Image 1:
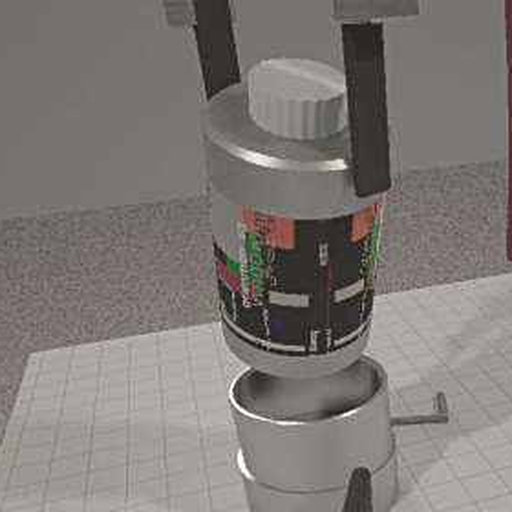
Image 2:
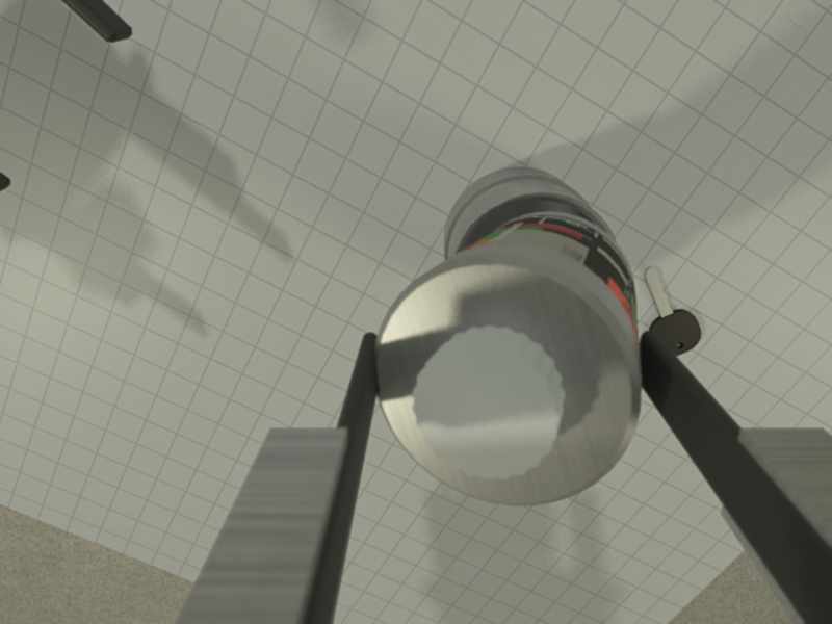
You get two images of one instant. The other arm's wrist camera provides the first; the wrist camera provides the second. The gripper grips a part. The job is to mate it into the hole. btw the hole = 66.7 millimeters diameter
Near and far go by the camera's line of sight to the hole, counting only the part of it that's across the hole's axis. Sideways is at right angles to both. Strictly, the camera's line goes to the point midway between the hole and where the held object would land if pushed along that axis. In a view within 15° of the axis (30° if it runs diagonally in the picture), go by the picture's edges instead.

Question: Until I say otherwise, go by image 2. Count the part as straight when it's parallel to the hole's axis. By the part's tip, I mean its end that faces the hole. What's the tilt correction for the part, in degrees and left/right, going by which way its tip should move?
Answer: 13° left

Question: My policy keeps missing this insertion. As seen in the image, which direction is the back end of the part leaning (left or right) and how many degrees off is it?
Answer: Left, 13 degrees

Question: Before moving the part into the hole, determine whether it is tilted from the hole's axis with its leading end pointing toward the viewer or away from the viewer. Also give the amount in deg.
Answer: away, 14°

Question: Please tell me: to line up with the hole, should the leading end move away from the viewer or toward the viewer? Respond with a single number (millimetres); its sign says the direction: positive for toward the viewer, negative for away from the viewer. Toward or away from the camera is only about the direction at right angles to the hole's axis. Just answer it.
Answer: -2.1

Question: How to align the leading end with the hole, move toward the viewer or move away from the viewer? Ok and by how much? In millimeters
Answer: away, 2.1 mm

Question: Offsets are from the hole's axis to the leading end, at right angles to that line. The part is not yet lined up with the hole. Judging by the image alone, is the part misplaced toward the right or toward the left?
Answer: Toward the right
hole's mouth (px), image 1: (308, 381)
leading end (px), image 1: (297, 330)
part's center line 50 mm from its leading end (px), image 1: (297, 230)
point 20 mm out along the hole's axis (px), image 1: (303, 342)
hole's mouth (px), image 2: (535, 278)
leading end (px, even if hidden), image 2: (546, 294)
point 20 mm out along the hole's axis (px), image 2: (543, 294)
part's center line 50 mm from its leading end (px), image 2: (525, 333)
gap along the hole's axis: 26.8 mm
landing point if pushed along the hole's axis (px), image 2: (535, 272)
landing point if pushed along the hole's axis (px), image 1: (304, 383)
